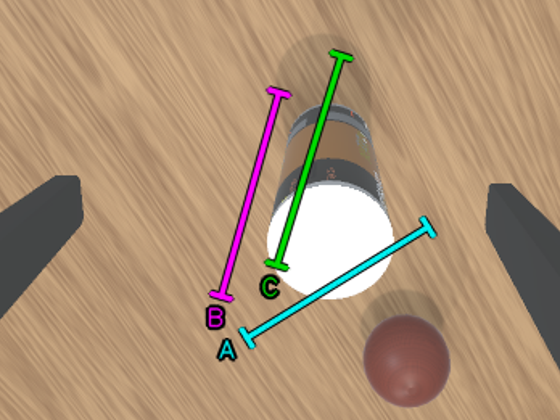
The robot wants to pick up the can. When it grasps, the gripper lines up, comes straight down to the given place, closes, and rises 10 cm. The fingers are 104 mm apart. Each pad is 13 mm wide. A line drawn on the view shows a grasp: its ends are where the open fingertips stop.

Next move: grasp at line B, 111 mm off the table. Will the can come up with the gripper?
No
